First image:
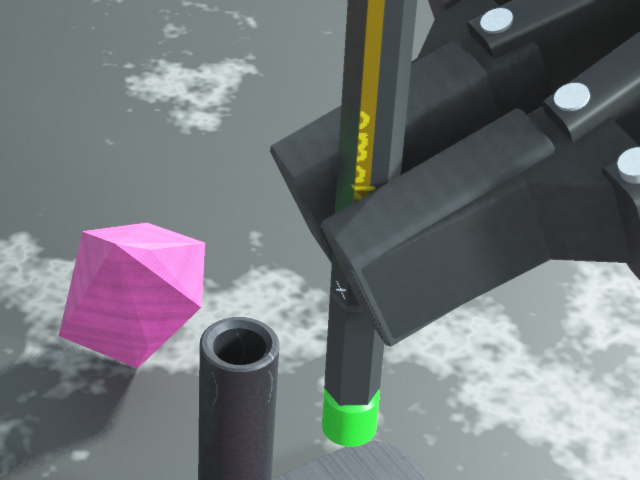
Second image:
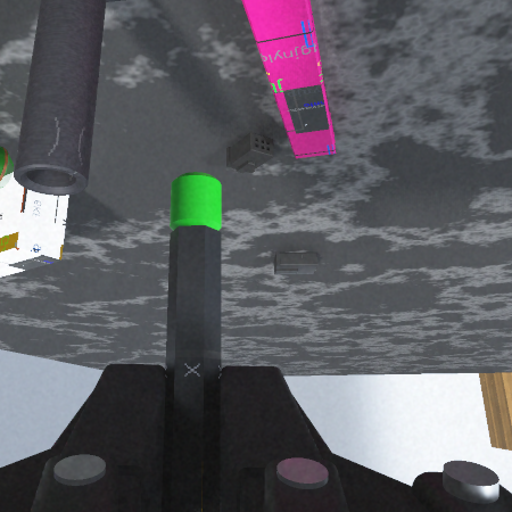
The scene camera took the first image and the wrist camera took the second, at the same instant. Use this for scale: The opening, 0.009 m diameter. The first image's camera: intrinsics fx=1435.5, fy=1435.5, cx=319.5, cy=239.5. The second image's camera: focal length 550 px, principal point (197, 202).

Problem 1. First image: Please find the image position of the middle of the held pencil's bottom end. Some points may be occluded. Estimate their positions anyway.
(348, 430)
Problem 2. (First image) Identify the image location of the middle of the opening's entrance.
(239, 342)
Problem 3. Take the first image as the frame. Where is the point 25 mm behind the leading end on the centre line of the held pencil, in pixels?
(358, 312)
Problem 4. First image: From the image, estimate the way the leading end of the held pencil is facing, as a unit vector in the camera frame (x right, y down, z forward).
[-0.04, 0.77, 0.64]
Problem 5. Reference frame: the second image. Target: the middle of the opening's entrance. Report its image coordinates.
(51, 182)
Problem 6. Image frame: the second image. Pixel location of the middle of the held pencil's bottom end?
(196, 179)
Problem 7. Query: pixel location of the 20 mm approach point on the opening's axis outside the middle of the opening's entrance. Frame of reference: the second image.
(37, 288)
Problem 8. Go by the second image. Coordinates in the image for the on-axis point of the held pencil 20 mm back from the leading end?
(194, 296)
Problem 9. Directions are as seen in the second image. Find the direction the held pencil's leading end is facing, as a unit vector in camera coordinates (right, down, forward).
[0.01, -0.93, 0.36]
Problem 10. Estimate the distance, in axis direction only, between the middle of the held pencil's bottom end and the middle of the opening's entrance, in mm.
2.6
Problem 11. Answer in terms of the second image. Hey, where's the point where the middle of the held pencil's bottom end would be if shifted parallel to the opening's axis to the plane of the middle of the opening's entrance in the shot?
(196, 166)
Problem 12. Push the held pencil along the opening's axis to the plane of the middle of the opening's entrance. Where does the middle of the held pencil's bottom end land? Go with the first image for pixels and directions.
(347, 441)
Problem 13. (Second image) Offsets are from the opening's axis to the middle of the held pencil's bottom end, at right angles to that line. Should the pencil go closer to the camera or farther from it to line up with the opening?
Farther
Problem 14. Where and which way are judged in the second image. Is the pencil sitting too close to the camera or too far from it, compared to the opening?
Too close
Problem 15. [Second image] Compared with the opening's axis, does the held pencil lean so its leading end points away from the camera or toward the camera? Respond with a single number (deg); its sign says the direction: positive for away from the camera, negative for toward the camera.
-1.3
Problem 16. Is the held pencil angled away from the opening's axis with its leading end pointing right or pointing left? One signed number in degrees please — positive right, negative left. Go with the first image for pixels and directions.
1.1
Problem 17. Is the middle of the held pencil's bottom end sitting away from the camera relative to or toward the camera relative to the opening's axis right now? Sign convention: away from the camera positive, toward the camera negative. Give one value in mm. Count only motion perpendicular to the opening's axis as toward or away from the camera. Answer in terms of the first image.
-20.9
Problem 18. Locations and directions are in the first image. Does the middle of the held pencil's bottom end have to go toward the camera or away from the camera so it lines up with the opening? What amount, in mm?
20.9 mm away
